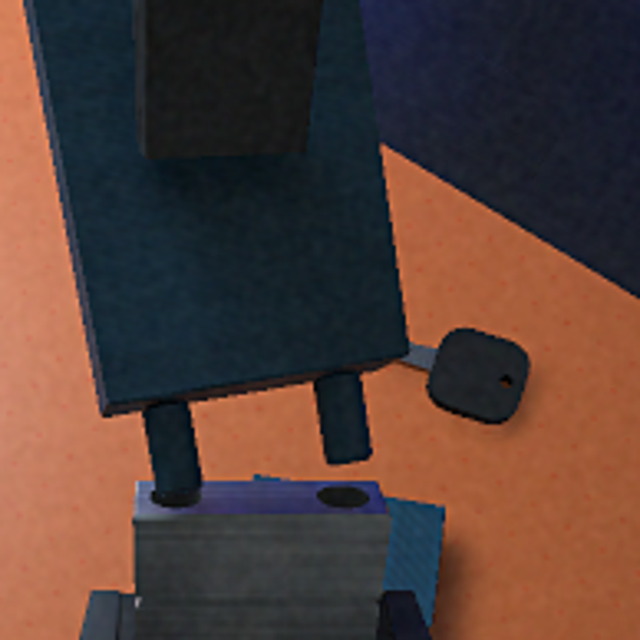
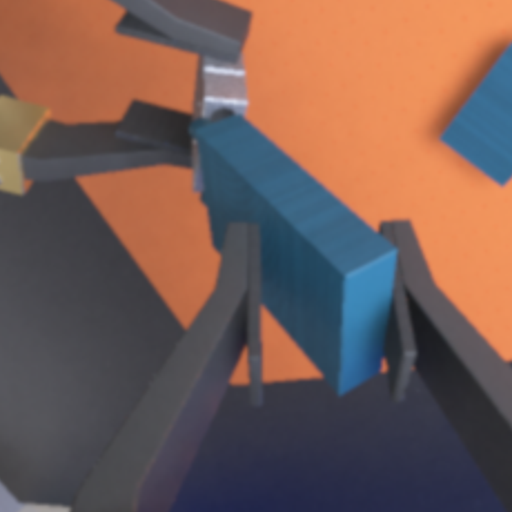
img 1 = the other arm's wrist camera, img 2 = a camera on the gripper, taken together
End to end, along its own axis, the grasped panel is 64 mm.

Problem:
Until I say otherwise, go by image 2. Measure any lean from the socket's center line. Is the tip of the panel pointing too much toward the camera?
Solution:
No

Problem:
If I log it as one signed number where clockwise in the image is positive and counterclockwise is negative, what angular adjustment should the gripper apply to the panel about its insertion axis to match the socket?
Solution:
11°

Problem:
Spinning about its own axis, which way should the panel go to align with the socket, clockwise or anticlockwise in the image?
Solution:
It should go clockwise.

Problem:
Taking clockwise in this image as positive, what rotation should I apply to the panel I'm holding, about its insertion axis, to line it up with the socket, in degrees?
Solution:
+11°

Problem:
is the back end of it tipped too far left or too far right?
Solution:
right

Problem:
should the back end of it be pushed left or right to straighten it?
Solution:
left

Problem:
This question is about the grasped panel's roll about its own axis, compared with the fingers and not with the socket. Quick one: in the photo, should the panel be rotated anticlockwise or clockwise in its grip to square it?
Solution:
It should be rotated clockwise in its grip.

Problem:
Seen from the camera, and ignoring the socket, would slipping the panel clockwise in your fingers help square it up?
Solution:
Yes

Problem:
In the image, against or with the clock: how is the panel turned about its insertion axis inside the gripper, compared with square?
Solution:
against the clock

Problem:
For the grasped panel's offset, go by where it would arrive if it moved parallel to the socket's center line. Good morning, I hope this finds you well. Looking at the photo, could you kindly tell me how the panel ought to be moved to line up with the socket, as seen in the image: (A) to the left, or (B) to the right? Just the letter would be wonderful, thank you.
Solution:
B
